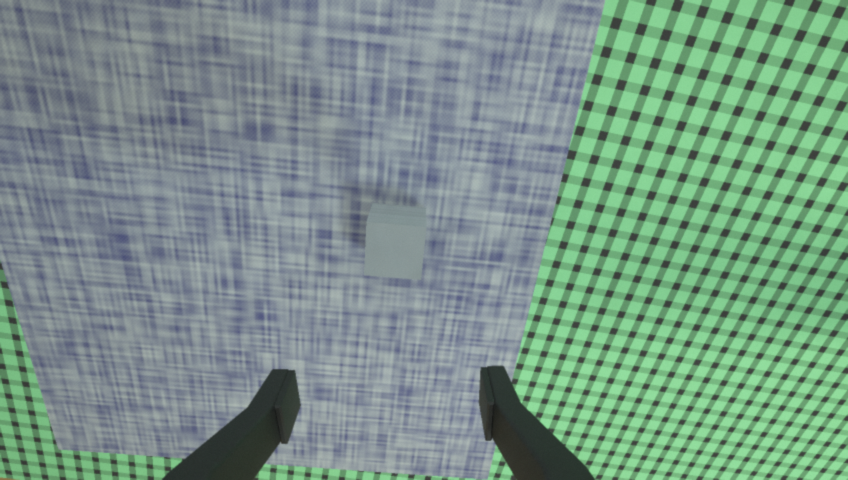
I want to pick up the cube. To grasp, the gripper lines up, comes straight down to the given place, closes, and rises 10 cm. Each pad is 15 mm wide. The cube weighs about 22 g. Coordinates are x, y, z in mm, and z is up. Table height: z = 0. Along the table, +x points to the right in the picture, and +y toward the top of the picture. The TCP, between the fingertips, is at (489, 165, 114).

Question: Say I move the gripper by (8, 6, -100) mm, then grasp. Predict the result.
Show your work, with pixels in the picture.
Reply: Open fingertips: (361, 242) and (470, 241)
Their height above the table: 13 mm
Way in: clear.
The fingers overlap it by 16 mm from their tips.
Width at the pads: 28 mm
Once gripped, the pads press on it head-on.
Weight: about 22 g
Center of mass: (395, 240), 2 mm horizontally from the middle of where it's gripped
The pads can hold that.
Answer: It's held firmly, and lifts cleanly.
